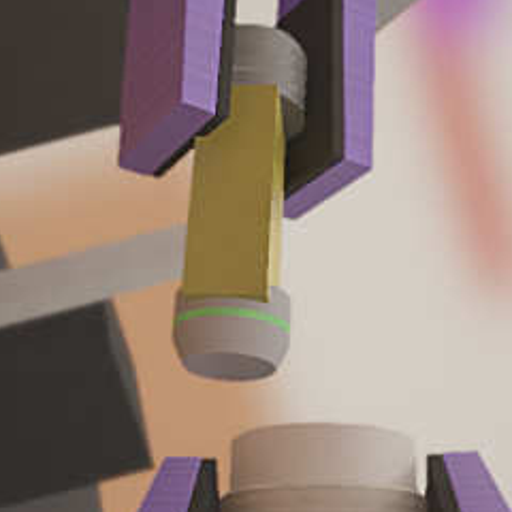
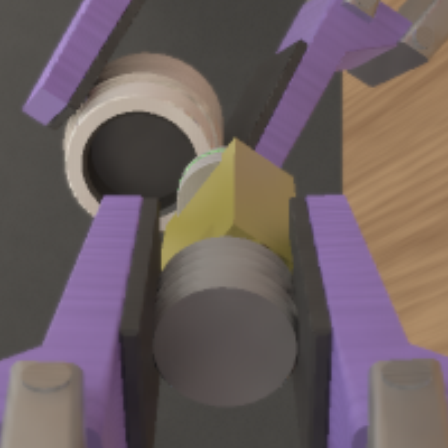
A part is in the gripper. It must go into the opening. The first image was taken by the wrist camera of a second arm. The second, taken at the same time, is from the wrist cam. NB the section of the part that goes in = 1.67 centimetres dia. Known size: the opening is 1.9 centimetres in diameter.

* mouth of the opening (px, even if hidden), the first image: [323, 443]
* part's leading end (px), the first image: [229, 367]
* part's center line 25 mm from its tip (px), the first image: [239, 207]
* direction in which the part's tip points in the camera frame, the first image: [-0.01, 0.88, -0.48]
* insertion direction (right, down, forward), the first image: [0.01, 0.88, -0.47]
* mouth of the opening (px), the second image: [139, 166]
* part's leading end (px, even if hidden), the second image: [229, 185]
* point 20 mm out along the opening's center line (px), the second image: [130, 211]
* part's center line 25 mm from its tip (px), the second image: [227, 249]
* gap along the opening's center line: 9 mm
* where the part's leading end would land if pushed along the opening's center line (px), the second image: [228, 167]
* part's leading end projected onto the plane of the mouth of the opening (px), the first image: [227, 427]
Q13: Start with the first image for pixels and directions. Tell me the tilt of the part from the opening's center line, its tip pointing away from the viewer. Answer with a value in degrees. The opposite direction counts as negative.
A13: -1
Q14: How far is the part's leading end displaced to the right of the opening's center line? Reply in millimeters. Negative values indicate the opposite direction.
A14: -13
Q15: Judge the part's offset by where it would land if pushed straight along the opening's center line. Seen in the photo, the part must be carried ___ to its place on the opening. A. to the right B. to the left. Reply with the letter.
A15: A
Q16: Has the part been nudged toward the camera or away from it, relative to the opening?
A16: Toward it
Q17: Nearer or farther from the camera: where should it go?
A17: farther
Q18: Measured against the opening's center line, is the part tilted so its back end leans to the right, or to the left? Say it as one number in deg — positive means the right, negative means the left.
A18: +1
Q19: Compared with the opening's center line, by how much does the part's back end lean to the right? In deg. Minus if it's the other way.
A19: +1
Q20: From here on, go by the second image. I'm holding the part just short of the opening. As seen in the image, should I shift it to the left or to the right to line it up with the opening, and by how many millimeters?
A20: To the left, 16 mm
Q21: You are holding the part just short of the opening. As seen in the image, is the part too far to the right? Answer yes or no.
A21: Yes
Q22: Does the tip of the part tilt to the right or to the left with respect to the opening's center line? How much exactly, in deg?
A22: 1° right
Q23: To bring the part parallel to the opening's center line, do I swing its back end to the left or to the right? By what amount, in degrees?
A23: 1° right
